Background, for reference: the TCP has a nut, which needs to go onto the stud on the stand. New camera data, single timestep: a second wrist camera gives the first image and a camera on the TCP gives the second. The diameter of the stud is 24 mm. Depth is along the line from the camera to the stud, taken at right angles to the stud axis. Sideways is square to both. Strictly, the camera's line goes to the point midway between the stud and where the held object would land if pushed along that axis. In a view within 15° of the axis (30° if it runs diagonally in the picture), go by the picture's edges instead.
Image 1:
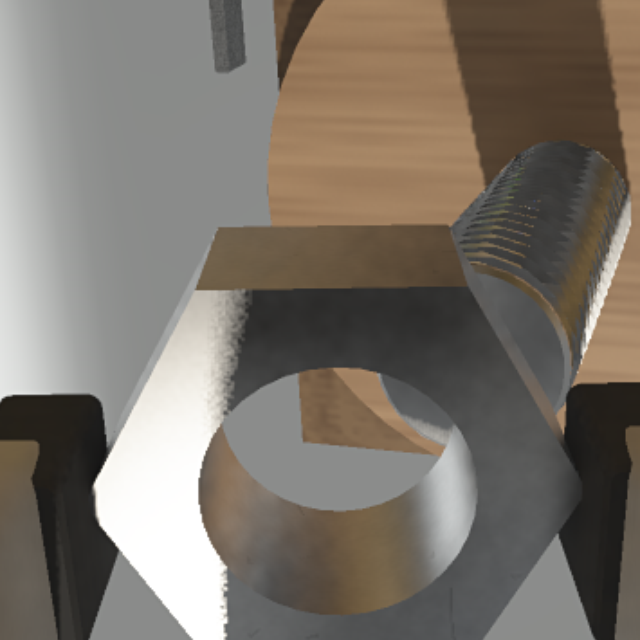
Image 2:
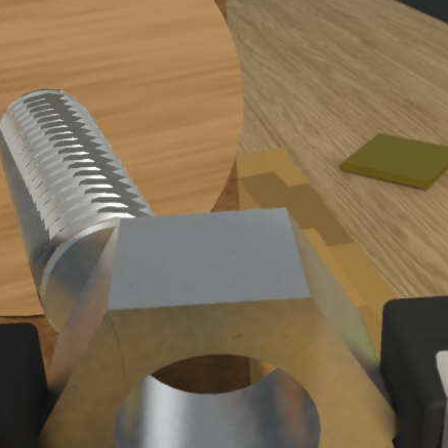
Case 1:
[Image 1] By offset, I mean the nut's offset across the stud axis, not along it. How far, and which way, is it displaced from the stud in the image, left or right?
10.5 mm left

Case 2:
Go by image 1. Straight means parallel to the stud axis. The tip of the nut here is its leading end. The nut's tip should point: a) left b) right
b

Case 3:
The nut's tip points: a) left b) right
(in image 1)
a
